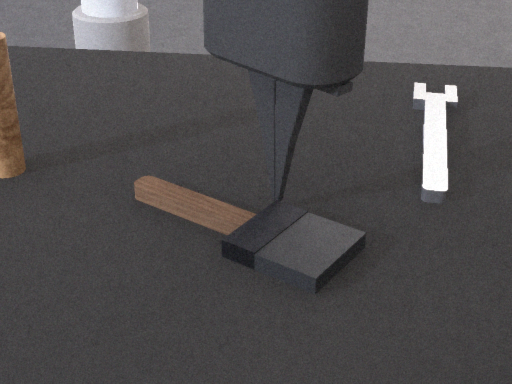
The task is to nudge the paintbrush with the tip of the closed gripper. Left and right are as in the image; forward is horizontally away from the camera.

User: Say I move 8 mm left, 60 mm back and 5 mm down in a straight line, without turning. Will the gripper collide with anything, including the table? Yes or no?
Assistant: Yes
